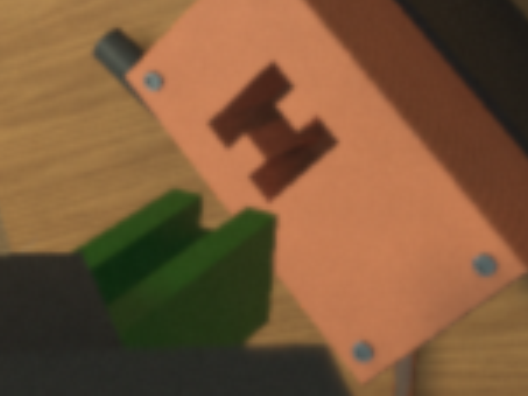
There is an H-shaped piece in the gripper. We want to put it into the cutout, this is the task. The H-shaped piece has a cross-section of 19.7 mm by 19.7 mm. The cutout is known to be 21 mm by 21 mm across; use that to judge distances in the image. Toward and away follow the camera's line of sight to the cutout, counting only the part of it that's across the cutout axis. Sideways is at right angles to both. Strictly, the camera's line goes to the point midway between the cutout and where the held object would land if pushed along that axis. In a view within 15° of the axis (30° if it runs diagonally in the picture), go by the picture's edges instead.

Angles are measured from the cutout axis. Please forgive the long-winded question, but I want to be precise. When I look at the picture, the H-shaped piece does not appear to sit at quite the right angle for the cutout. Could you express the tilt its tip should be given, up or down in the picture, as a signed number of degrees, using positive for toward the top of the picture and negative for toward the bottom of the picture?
-5°
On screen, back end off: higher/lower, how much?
Lower, 5°
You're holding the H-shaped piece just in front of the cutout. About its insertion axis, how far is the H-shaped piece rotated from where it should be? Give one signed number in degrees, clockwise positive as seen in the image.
-40°
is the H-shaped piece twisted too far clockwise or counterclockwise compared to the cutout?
counterclockwise
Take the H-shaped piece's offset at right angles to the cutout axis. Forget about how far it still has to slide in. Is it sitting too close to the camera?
Yes
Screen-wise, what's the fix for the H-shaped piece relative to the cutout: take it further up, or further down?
Take it further up on the screen.
